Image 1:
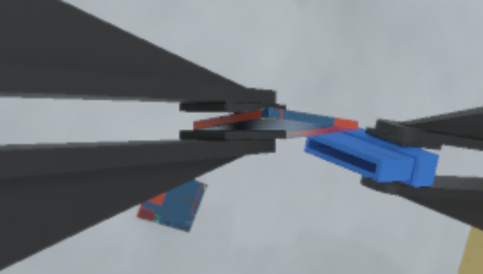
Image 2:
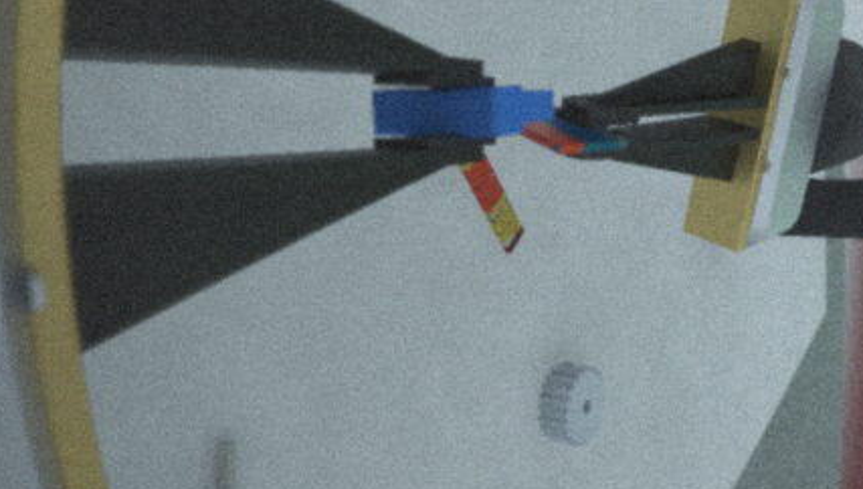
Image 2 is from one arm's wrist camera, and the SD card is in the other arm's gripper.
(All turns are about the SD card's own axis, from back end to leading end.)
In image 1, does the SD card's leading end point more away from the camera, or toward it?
Away
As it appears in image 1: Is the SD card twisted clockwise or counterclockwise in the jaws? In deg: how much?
Counterclockwise, 7°
